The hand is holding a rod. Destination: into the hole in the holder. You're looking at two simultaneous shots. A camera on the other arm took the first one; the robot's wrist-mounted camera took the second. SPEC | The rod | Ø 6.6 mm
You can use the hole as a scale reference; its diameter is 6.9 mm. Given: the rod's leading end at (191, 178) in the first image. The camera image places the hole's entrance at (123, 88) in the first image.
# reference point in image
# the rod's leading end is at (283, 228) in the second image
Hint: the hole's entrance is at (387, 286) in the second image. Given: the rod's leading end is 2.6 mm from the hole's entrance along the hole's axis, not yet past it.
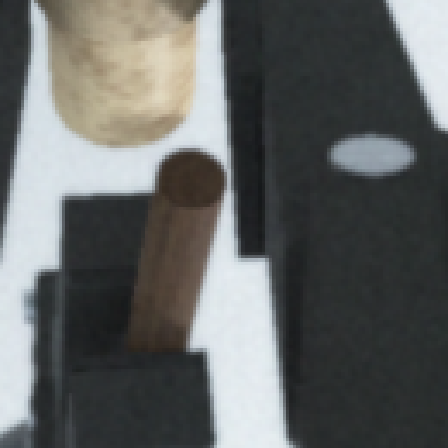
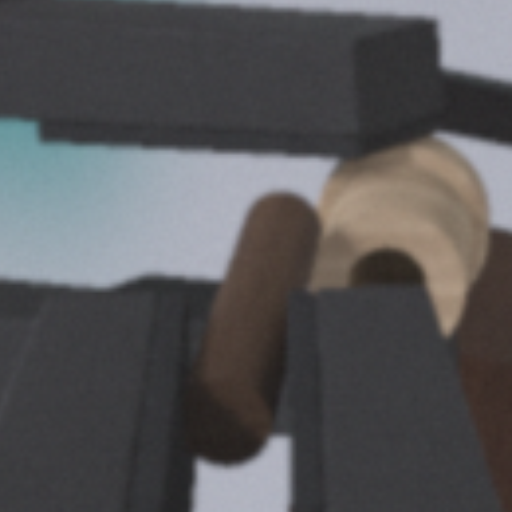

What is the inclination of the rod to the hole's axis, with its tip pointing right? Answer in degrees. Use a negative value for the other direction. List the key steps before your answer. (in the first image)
Tip at (191, 178)
30 mm back along its center line: (158, 336)
If it were straight, that would be at (184, 335)
The difference has a component of 26.3 px left
At about 9.71 px/mm, that's 26.3 / 9.71 = 2.7 mm
Its back end leans asin(2.7 / 30) = 5° that way, so its tip points right
=> 5
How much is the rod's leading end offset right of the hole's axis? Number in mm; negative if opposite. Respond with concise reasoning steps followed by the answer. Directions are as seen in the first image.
Tip at (191, 178), hole at (123, 88)
Gap along the axis ≈ 2.6 mm
Pushed straight in, it lands at (192, 162)
Its miss has a component of 70.3 px right
Scale that way ≈ 11.12 px/mm
Offset = 70.3 / 11.12 = 6.3 mm
=> 6.3
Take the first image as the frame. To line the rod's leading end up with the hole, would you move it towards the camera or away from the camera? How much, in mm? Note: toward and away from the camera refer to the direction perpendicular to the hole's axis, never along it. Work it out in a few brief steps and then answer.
The first image: tip at (191, 178), hole at (123, 88)
The second image: tip at (283, 228), hole at (387, 286)
Let g be the gap along the axis, d the offset away from the first image's camera, and s the offset to the right in the first image
s ≈ 6.3 mm
In the first image it looks 8.1 mm out along the axis: 0.58 g - 0.81 d + 0.03 s = 8.1
In the second image it looks -9.5 mm across the axis (right is positive): 0.95 d - 0.32 s = -9.5
Solving: g = 2.6 mm, d = -7.9 mm
=> 7.9 mm away
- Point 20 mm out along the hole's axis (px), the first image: (124, 205)
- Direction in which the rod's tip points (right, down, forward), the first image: [0.13, -0.56, -0.82]
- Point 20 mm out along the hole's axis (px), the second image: (370, 360)
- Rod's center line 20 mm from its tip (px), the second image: (255, 320)
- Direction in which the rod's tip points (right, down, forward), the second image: [0.07, -0.50, 0.86]
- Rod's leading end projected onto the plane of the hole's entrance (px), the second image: (286, 220)
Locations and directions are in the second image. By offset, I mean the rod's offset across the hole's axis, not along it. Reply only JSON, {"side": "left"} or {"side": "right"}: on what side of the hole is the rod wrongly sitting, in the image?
{"side": "left"}
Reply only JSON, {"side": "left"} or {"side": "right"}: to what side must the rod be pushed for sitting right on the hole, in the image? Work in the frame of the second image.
{"side": "right"}
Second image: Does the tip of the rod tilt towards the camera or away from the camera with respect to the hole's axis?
Towards
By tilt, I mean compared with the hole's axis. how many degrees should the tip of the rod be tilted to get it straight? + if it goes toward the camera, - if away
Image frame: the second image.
-5°
